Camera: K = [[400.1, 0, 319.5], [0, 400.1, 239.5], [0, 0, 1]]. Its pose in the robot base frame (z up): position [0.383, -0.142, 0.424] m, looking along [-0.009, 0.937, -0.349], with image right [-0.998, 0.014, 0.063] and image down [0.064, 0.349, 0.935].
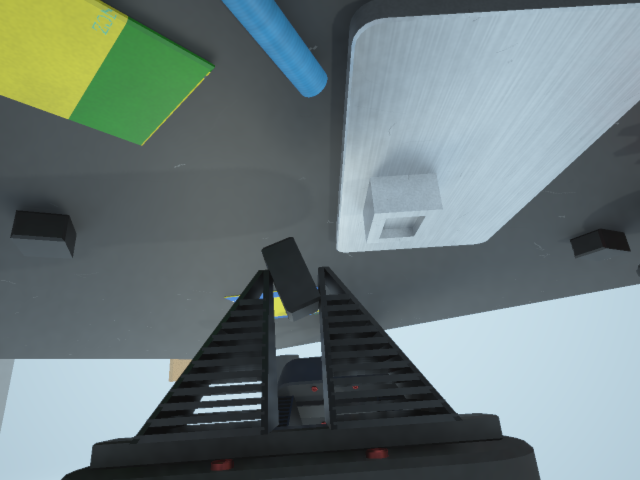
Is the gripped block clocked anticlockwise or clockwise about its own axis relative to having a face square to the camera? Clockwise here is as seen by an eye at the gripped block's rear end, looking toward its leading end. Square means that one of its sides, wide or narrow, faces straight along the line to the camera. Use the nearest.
clockwise
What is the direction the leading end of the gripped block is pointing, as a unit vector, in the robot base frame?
[0.36, 0.00, -0.93]
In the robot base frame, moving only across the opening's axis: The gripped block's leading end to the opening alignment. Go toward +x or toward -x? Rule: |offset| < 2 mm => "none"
-x
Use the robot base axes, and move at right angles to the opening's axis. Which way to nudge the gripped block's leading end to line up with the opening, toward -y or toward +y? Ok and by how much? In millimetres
+y, 0.1 mm
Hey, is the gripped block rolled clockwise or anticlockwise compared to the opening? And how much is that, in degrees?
clockwise, 2°
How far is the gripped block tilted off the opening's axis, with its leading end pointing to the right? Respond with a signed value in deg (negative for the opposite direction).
-21
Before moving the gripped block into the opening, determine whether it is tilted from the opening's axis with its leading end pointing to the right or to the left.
left
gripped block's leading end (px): (278, 250)
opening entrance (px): (401, 228)
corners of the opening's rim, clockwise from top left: (386, 218), (425, 215), (413, 236), (379, 238)
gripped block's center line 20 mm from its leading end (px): (303, 308)
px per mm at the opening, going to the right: 3.2
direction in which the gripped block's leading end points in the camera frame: [-0.42, -0.85, 0.32]
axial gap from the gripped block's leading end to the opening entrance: 4.9 mm
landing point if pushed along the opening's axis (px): (277, 235)
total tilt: 21°
